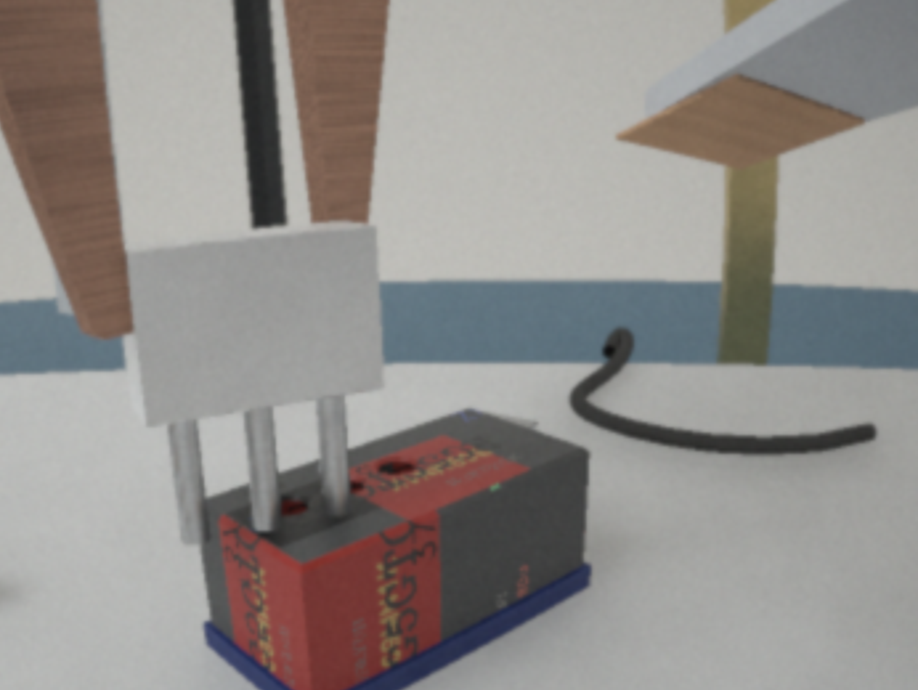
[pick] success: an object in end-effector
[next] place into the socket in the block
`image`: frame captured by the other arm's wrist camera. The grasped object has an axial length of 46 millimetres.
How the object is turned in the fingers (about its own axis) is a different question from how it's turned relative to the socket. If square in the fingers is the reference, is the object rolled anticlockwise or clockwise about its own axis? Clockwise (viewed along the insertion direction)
Clockwise
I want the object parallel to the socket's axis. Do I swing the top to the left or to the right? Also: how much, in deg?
0.6 degrees left
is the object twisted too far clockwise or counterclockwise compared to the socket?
clockwise
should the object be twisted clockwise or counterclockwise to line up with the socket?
counterclockwise
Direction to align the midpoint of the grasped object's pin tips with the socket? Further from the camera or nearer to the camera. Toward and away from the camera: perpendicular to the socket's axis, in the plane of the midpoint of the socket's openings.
Further
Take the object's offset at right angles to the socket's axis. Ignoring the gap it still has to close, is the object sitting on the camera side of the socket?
Yes
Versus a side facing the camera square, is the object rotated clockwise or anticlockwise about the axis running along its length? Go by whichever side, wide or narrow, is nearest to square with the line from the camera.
Anticlockwise
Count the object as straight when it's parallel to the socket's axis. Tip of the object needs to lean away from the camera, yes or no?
Yes
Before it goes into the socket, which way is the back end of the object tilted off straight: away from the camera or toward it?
The back end is tilted 3.7° away from the camera.
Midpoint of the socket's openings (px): x=343, y=484
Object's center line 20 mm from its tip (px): x=257, y=405
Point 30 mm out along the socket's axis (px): x=332, y=318
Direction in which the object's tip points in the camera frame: [0.06, 0.94, 0.34]
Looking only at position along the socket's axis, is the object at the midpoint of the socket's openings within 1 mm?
Yes
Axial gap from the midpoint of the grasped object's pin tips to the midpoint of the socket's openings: 0.7 mm
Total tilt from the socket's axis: 3.7 degrees
